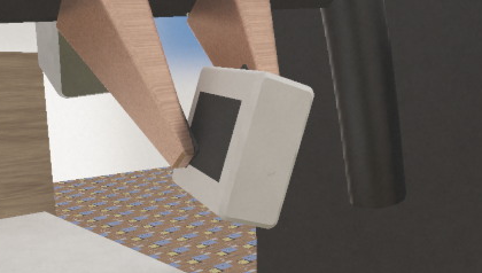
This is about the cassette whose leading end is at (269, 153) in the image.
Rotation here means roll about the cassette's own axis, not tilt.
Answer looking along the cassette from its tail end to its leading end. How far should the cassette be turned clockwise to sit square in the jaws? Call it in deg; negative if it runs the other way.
22.5
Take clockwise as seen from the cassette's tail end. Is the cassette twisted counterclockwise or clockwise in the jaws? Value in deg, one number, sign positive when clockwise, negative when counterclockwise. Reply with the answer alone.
-22.5
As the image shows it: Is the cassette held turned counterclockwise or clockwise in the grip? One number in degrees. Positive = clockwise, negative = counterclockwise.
22.5
